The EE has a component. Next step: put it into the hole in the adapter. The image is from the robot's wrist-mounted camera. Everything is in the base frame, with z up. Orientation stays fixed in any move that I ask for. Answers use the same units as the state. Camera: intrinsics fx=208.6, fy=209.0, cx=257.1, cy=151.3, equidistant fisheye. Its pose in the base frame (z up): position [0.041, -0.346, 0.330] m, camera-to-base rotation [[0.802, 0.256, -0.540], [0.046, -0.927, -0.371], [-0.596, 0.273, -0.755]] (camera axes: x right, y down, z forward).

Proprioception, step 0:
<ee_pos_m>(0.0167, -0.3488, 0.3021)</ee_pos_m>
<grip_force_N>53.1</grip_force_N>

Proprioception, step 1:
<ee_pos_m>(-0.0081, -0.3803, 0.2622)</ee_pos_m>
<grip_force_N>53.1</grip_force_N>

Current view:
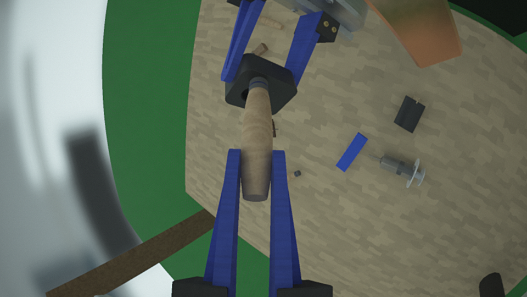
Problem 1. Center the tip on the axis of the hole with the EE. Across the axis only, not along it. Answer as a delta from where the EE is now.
(-0.0071, -0.0083, -0.0028)
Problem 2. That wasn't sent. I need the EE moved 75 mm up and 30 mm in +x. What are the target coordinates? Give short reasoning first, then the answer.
Now at (-0.0081, -0.3803, 0.2622)
Move by (0.0300, 0.0000, 0.0750)
x: -0.0081 + 0.0300 = 0.0219
y: -0.3803 + 0.0000 = -0.3803
z: 0.2622 + 0.0750 = 0.3372
So: (0.0219, -0.3803, 0.3372)
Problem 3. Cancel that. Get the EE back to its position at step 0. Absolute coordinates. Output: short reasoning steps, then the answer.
Now at (-0.0081, -0.3803, 0.2622)
Move by (0.0248, 0.0315, 0.0399)
x: -0.0081 + 0.0248 = 0.0167
y: -0.3803 + 0.0315 = -0.3488
z: 0.2622 + 0.0399 = 0.3021
So: (0.0167, -0.3488, 0.3021)
